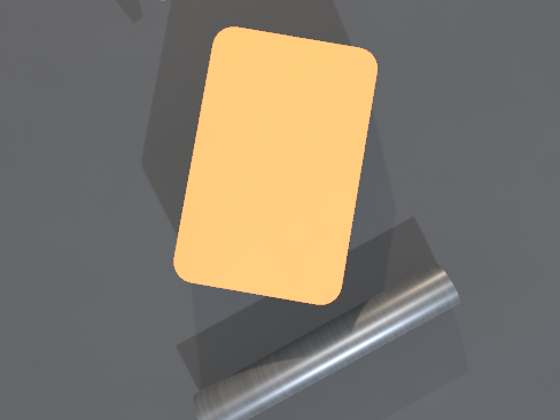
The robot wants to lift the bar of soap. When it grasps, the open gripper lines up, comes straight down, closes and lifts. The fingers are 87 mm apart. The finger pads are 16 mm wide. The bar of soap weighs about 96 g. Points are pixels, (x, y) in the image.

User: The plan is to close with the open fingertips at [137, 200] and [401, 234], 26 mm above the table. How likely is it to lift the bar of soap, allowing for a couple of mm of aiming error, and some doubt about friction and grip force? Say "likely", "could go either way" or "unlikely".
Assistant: could go either way
